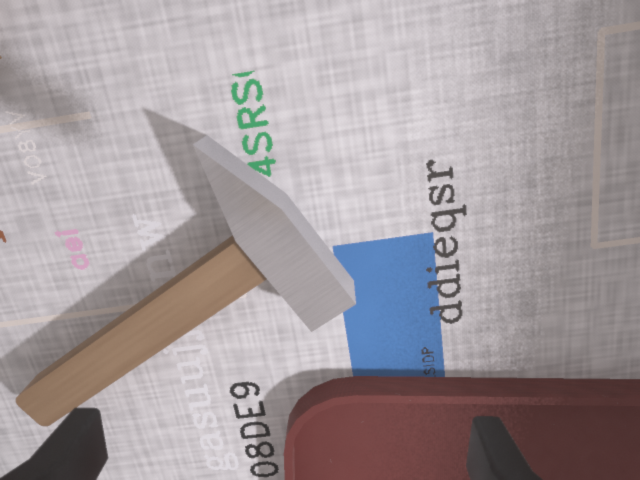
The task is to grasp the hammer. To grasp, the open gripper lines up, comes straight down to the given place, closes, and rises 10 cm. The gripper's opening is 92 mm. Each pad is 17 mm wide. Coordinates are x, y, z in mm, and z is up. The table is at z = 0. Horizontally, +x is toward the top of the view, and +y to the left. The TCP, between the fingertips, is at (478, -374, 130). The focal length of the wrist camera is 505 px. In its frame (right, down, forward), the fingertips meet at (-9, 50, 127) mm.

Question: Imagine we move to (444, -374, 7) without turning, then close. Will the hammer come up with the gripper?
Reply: No

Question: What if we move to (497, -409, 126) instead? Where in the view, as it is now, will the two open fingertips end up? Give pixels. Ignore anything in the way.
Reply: (241, 364) and (618, 372)
